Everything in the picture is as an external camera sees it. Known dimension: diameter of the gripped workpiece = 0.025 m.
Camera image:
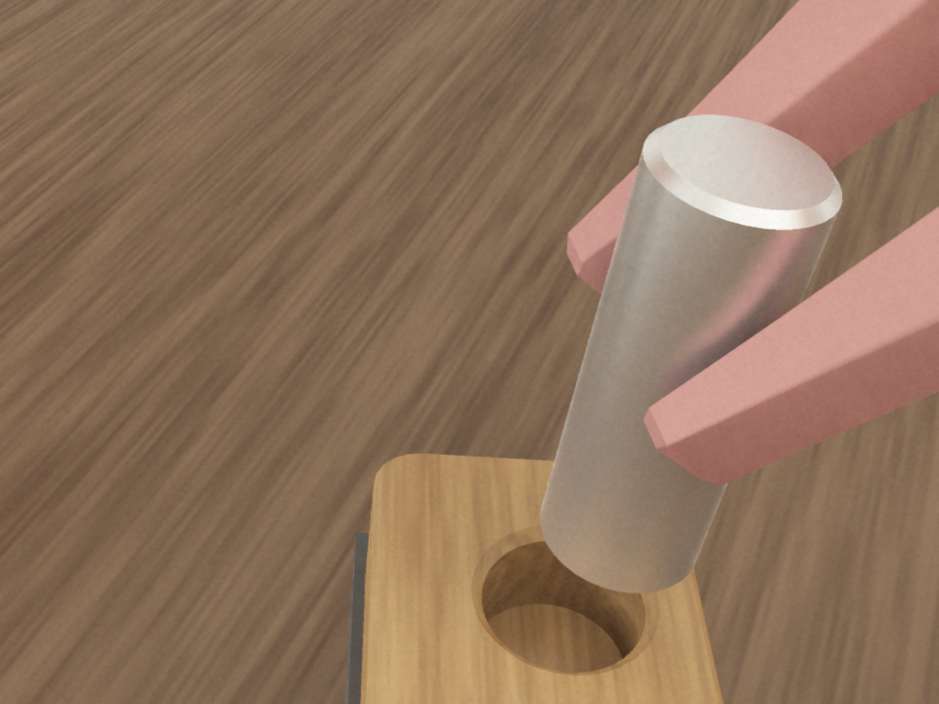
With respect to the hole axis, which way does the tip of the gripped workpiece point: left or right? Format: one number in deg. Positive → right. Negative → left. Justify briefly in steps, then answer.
Tip at [617, 536]
50 mm back along its center line: [706, 277]
If it were straight, that would be at [688, 277]
The difference has a component of 17.3 px right
At about 7.78 px/mm, that's 17.3 / 7.78 = 2.2 mm
Its back end leans asin(2.2 / 50) = 3° that way, so its tip points left
Answer: -3

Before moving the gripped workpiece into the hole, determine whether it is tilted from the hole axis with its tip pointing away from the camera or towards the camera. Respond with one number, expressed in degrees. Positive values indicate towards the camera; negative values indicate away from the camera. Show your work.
Tip at [617, 536]
50 mm back along its center line: [706, 277]
If it were straight, that would be at [688, 277]
The difference has a component of 4.7 px away from the camera
At about 4.32 px/mm, that's 4.7 / 4.32 = 1.1 mm
Its back end leans asin(1.1 / 50) = 1° that way, so its tip points towards the camera
Answer: 1

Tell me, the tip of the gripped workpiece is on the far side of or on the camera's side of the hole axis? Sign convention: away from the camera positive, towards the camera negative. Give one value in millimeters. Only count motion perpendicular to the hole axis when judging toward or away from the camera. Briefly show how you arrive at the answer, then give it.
Tip at [617, 536], hole at [565, 596]
Gap along the axis ≈ 14.5 mm
Pushed straight in, it lands at [600, 596]
Its miss has a component of 8.7 px away from the camera
Scale that way ≈ 4.74 px/mm
Offset = 8.7 / 4.74 = 1.8 mm
Answer: 1.8

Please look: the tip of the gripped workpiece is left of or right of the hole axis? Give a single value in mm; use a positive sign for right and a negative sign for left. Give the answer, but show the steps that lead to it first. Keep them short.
Tip at [617, 536], hole at [565, 596]
Gap along the axis ≈ 14.5 mm
Pushed straight in, it lands at [600, 596]
Its miss has a component of 34.0 px right
Scale that way ≈ 6.25 px/mm
Offset = 34.0 / 6.25 = 5.4 mm
Answer: 5.4
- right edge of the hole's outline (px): [646, 619]
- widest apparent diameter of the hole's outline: 167 px
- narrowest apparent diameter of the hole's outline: 127 px
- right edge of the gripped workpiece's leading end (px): [685, 557]
